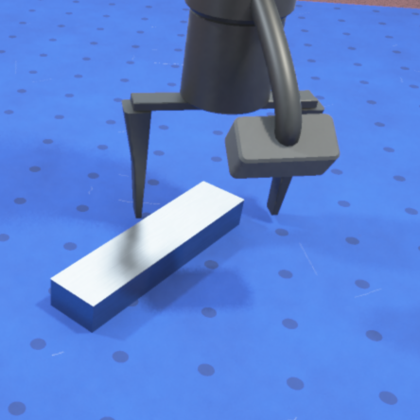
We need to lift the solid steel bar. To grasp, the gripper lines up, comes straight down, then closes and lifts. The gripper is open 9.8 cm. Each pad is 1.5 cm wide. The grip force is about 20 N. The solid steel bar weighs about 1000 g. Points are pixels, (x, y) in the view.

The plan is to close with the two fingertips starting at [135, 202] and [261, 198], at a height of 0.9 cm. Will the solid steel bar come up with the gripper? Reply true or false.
false
